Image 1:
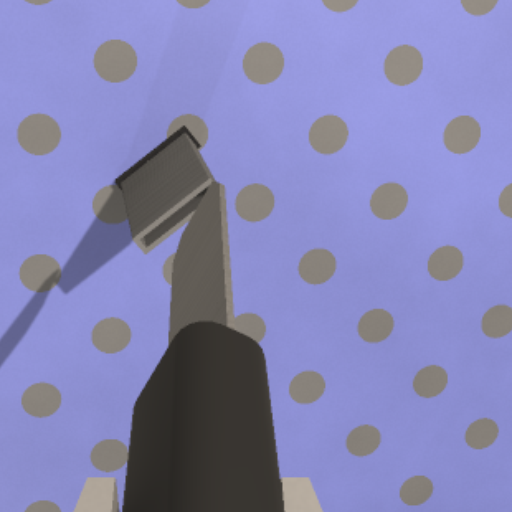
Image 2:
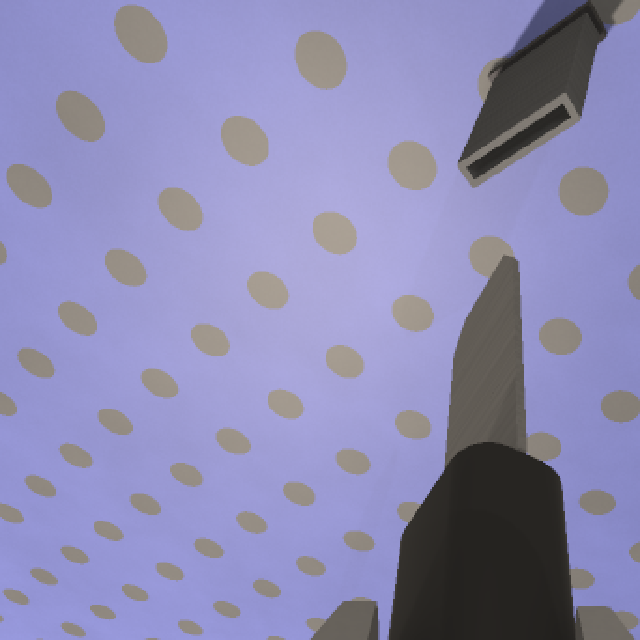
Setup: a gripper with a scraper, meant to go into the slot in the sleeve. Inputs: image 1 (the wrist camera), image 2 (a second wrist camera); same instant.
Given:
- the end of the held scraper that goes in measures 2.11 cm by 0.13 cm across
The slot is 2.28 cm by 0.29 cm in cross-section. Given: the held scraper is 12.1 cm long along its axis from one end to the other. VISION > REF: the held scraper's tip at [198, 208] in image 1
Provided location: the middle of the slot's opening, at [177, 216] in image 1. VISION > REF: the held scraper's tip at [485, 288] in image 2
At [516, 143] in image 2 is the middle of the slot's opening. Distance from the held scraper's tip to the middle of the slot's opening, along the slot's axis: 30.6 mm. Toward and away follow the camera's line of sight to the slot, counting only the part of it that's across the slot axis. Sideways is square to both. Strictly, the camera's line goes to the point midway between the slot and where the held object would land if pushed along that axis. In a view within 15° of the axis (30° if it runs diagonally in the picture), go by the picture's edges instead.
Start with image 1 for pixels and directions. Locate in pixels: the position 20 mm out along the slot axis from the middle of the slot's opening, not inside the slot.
[188, 246]
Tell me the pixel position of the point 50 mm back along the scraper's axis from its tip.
[198, 341]
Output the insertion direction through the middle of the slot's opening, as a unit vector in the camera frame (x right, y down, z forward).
[-0.15, -0.27, 0.95]
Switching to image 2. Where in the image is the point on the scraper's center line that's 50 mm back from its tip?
[481, 458]
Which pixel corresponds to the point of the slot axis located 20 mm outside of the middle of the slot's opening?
[500, 191]
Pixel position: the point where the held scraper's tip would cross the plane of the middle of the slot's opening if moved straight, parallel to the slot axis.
[510, 208]
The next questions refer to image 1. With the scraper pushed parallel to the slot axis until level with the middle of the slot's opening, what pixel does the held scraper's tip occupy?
[179, 167]
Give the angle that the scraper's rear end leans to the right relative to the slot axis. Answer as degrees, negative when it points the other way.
-10
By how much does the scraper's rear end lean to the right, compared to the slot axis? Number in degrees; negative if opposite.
-10
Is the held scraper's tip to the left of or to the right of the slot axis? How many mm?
Right, 5.2 mm
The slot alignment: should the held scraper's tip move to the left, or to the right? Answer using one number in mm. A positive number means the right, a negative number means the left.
-5.2
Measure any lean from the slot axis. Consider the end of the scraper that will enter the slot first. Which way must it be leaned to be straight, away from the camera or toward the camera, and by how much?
Away from the camera, 2°
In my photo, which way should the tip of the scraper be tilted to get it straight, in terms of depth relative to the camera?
Away from the camera
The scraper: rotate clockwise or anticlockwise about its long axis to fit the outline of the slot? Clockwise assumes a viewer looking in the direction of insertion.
Clockwise
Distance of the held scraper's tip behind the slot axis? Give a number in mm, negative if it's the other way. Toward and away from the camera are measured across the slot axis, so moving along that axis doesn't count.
-12.1
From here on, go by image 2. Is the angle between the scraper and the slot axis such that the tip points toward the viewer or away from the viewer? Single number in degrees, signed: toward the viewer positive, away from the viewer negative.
-8
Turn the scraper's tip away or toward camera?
toward
